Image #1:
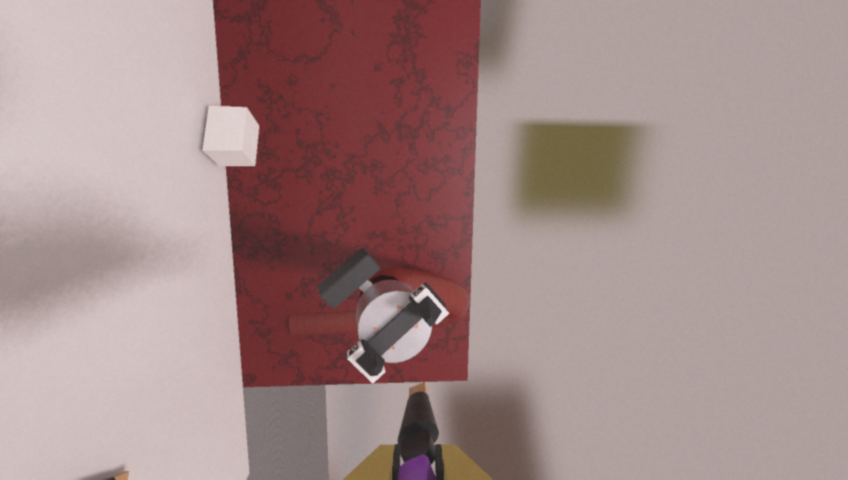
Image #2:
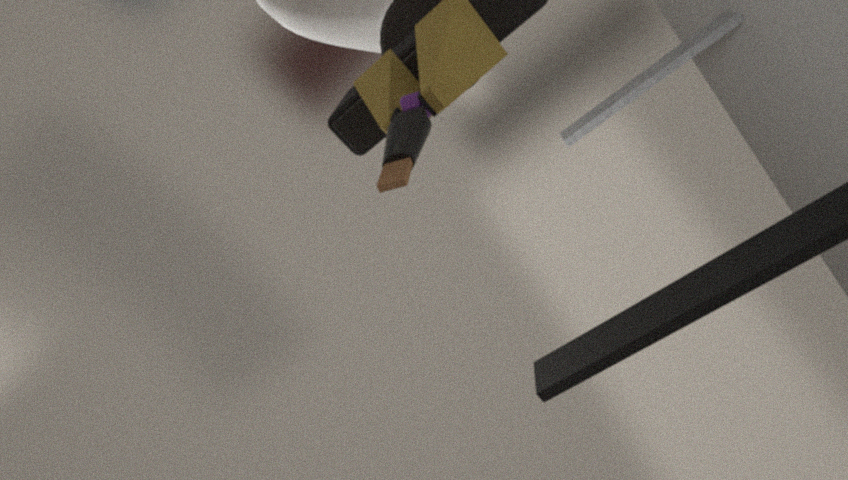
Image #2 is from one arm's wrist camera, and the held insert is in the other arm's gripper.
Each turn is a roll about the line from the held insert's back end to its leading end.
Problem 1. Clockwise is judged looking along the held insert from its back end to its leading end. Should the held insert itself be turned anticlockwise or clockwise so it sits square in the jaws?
Clockwise
